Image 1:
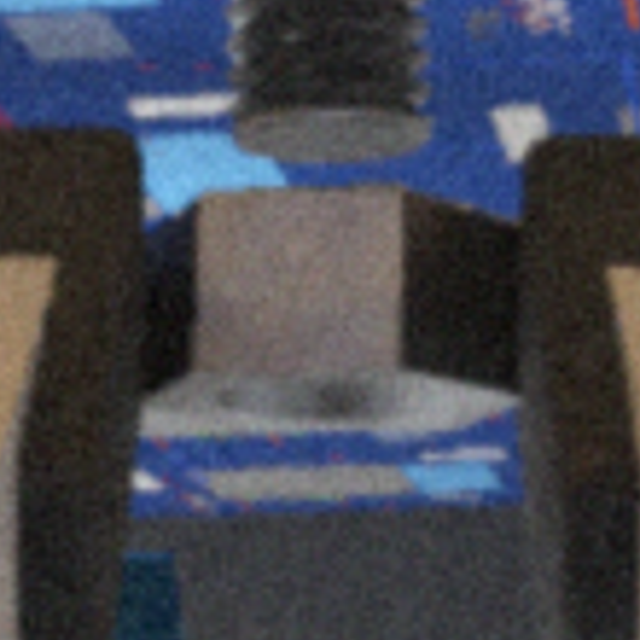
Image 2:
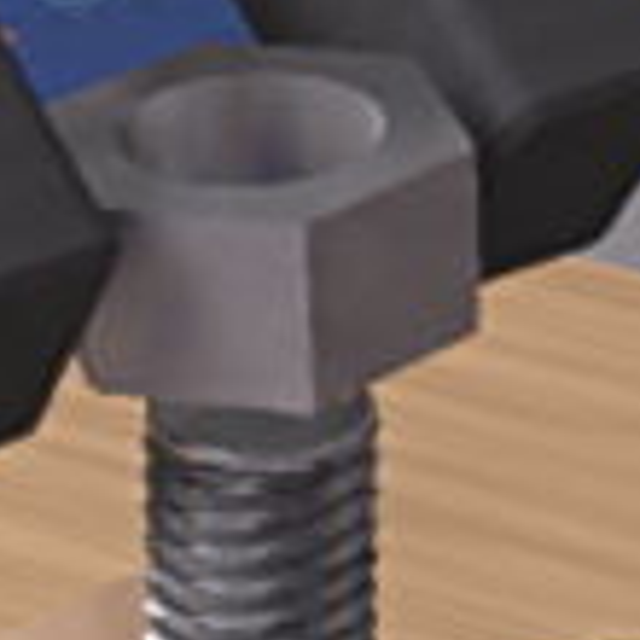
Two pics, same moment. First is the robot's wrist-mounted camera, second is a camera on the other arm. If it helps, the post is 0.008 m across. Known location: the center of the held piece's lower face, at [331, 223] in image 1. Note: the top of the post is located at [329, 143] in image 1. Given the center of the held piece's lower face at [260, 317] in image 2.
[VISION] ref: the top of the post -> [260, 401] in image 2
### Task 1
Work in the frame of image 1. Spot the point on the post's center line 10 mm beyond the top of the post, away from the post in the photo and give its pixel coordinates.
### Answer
[336, 406]
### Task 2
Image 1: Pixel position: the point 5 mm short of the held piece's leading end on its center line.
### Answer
[330, 354]
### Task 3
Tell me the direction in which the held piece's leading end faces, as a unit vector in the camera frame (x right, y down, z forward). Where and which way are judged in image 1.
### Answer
[0.02, -0.94, 0.33]
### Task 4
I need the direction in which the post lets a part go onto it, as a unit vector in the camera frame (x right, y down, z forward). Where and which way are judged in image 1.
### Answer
[-0.01, -0.95, 0.31]
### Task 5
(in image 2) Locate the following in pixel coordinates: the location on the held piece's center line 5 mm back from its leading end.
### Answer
[252, 179]
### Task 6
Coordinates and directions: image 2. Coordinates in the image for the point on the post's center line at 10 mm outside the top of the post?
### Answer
[259, 126]
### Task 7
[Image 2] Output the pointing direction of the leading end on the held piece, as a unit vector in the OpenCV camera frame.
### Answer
[0.08, 0.89, 0.44]
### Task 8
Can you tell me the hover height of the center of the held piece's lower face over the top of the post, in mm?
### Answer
3 mm
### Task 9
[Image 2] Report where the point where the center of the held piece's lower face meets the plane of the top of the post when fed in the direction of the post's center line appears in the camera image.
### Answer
[260, 401]
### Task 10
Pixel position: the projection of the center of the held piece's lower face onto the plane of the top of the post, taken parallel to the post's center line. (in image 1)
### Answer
[329, 143]
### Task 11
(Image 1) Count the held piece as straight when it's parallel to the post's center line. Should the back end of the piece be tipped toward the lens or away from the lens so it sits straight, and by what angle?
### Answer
Away from the lens, 2°
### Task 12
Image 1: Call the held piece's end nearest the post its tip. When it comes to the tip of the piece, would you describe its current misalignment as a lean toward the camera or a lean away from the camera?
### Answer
Away
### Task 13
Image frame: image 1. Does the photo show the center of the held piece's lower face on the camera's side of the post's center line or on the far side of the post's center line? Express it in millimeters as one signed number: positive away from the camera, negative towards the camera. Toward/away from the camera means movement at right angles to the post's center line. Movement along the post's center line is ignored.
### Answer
0
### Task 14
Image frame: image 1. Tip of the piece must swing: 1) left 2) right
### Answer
1
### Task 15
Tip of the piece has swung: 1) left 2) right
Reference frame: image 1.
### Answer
2
